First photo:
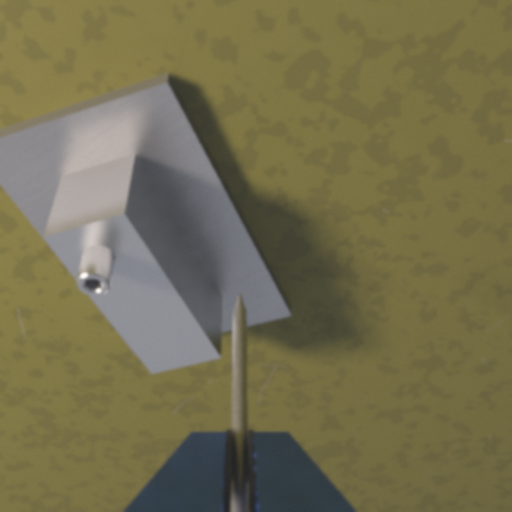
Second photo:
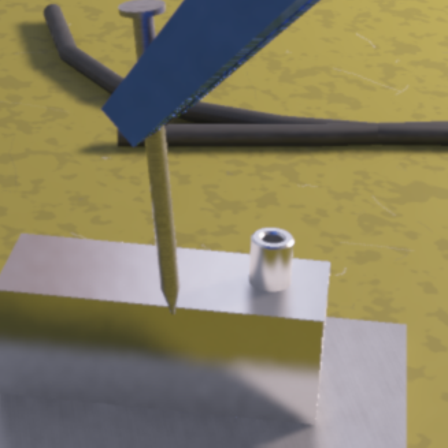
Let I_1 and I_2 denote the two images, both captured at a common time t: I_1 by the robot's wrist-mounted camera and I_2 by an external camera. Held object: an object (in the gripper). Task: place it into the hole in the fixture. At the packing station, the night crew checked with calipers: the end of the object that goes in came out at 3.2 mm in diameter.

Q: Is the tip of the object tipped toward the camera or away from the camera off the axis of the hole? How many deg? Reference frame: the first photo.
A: toward, 8°
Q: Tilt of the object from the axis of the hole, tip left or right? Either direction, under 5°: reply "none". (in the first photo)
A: none
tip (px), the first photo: (239, 293)
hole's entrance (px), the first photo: (92, 285)
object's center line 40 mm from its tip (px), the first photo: (239, 469)
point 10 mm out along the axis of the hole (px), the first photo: (85, 320)
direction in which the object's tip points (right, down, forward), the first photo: [0.00, -0.74, 0.68]
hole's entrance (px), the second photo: (272, 237)
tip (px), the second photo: (173, 313)
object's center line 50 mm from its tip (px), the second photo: (143, 21)
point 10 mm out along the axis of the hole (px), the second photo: (275, 188)
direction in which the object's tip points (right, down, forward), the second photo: [0.07, 0.94, 0.35]
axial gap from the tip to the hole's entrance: 1 mm
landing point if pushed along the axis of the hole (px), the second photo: (172, 319)
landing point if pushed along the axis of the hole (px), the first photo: (239, 290)
